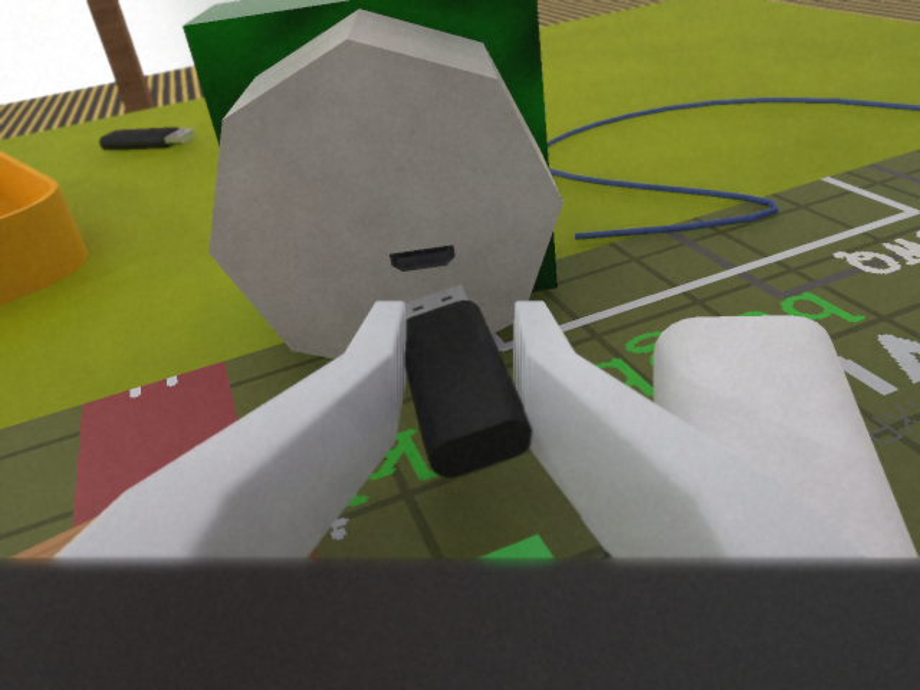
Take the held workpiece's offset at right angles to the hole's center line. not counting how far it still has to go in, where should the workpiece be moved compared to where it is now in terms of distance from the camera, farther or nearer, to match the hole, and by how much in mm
nearer, 4 mm
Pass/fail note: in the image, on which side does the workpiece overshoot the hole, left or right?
Right
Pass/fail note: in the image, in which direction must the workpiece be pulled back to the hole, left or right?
Left
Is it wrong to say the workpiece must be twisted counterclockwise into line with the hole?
Yes
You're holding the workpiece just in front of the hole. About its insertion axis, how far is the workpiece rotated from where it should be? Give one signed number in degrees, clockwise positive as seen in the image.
-7.9°
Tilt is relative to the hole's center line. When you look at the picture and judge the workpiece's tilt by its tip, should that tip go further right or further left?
The tip should go further right.
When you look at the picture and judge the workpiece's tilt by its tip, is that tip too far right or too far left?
The tip is too far left.
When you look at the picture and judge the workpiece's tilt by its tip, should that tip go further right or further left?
The tip should go further right.
